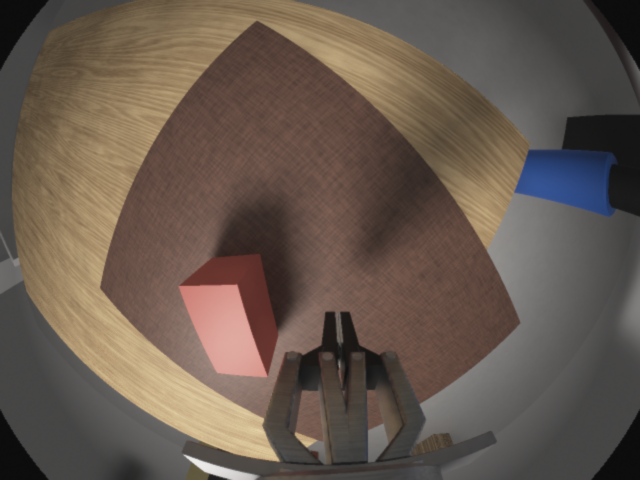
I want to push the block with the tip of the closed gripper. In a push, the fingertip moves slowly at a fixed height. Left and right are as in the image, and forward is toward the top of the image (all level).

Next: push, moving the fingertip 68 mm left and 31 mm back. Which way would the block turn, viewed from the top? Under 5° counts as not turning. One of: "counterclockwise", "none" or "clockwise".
clockwise

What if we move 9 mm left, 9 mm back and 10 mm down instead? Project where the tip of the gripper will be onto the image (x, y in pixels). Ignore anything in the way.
(321, 325)

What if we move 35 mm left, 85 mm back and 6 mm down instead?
(290, 393)

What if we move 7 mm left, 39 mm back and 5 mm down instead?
(324, 361)

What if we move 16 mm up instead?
(338, 342)

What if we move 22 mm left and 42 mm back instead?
(302, 368)

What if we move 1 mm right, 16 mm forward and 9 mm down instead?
(338, 295)

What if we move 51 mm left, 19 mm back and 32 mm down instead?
(268, 316)
